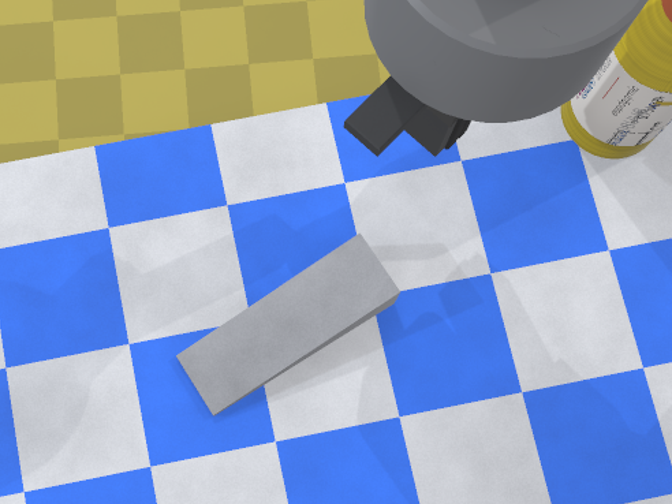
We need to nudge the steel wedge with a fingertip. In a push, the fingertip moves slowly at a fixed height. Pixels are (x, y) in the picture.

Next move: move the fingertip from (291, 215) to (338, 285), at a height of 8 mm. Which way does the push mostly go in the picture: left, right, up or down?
down

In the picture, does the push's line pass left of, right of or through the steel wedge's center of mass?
Right of it

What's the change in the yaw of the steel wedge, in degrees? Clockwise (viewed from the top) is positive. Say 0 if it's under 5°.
20
